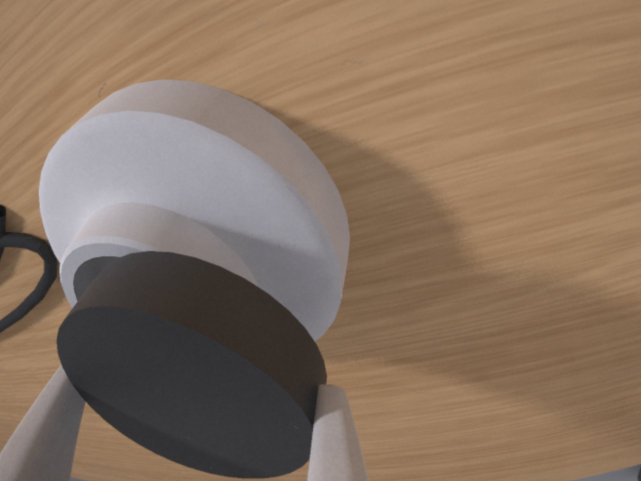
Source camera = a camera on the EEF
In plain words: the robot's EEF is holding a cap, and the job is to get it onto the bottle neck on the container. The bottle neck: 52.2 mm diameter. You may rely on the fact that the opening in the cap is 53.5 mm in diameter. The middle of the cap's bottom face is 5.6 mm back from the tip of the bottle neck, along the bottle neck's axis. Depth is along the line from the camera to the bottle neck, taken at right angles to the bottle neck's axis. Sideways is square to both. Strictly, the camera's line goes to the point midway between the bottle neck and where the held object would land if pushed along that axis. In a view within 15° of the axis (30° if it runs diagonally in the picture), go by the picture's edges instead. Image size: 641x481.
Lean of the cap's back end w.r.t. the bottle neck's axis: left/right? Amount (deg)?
4.7° left

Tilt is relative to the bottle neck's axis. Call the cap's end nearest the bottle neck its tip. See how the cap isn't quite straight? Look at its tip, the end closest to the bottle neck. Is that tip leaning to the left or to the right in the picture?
Right

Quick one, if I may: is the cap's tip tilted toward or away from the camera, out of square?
Away

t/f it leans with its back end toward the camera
true

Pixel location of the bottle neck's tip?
(149, 321)

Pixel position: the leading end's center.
(201, 355)

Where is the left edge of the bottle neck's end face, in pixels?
(61, 274)

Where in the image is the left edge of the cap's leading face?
(92, 291)

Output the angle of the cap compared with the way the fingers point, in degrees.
13.2

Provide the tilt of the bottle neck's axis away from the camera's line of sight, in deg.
60.7

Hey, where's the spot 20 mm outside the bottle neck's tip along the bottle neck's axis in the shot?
(118, 393)

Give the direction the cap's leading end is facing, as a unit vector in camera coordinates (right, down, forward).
[0.03, -0.55, 0.84]

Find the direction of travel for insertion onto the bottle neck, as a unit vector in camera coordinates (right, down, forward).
[0.01, -0.64, 0.77]

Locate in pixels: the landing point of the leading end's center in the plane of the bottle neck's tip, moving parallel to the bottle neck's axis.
(208, 335)

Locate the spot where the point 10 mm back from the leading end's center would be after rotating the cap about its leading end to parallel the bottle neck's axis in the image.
(188, 393)
